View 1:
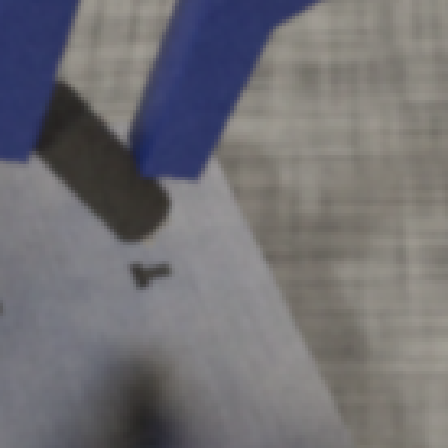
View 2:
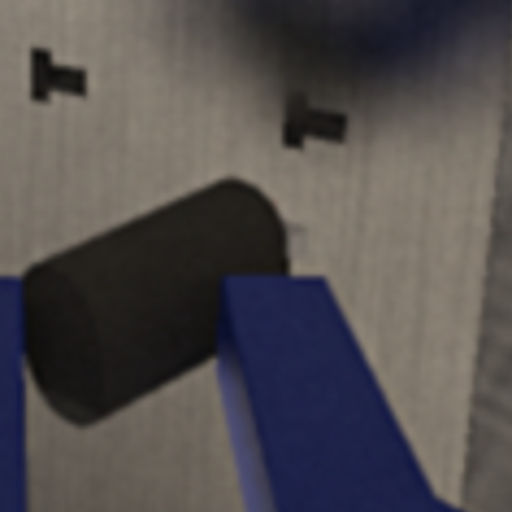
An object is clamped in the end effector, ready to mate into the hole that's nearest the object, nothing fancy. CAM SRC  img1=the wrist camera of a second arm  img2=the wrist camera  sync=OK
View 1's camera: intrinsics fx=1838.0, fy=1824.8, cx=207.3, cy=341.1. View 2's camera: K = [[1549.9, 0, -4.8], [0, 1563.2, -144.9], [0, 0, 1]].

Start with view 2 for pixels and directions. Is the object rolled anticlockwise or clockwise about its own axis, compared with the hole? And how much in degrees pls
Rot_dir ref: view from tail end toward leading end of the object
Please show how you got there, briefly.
Across its leading end, its midline runs from (285,204) to (288,259)
Matched to the hole, that would run from (288,205) to (285,258)
So it's rolled about 9° anticlockwise
Answer: Anticlockwise, 9°
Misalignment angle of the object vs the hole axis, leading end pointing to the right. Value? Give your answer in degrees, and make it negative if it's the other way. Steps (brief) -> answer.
Leading end at (286,232)
20 mm back along its center line: (109,320)
If it were straight, that would be at (228,371)
The difference has a component of 131.4 px to the left
At about 13.95 px/mm, that's 131.4 / 13.95 = 9.4 mm
Its tail end leans asin(9.4 / 20) = 28° that way, so its leading end points to the right
Answer: 28
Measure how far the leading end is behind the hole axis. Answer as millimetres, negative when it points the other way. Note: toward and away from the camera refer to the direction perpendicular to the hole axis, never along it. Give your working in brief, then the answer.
View 2: leading end at (286,232), hole at (314,124)
View 1: leading end at (156,228), hole at (152,272)
Let g be the gap along the axis, d the offset away from view 2's camera, and s the offset to the right in view 2
s ≈ 1.4 mm
In view 2 it looks 9.0 mm out along the axis: 0.47 g + 0.88 d - 0.01 s = 9.0
In view 1 it looks 5.9 mm out along the axis: 0.75 g - 0.66 d - 0.06 s = 5.9
Solving: g = 11.6 mm, d = 4.1 mm
Answer: 4.1
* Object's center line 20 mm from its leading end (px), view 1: (71,139)
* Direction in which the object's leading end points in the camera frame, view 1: [0.51, 0.52, 0.69]
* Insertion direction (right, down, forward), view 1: [0.04, 0.72, 0.69]
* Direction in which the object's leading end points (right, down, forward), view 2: [0.78, -0.19, 0.60]
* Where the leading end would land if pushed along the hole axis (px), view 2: (313,167)
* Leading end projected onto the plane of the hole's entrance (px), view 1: (161,291)
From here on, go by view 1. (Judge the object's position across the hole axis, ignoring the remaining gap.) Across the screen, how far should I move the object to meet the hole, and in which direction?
1.1 mm to the left
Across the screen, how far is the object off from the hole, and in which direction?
1.1 mm to the right
